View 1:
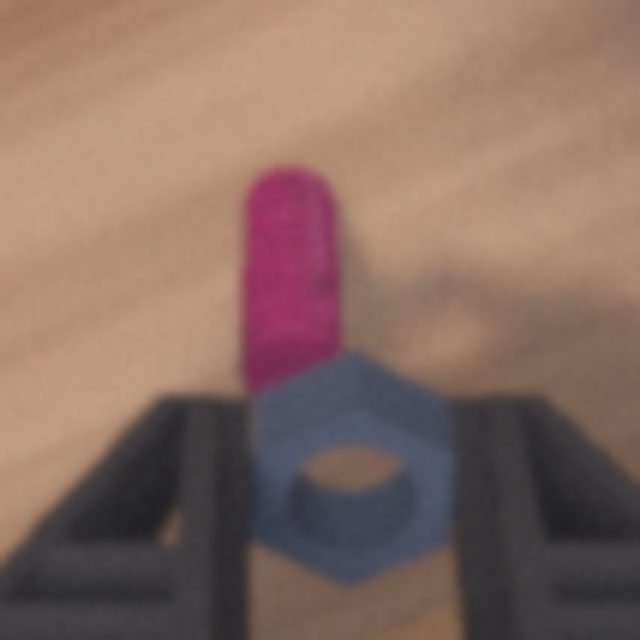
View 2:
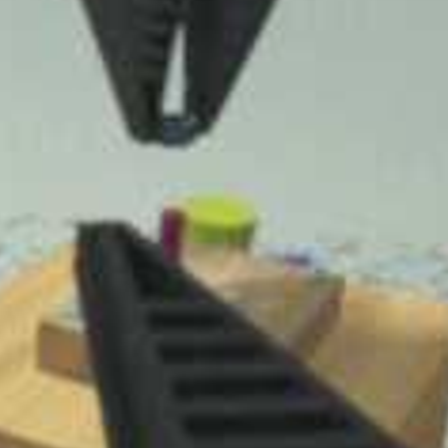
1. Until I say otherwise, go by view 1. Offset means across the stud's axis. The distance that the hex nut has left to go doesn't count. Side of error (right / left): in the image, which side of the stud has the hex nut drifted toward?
Right

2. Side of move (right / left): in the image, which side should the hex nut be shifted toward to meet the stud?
Left

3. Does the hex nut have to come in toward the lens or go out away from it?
out

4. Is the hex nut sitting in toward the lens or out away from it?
in
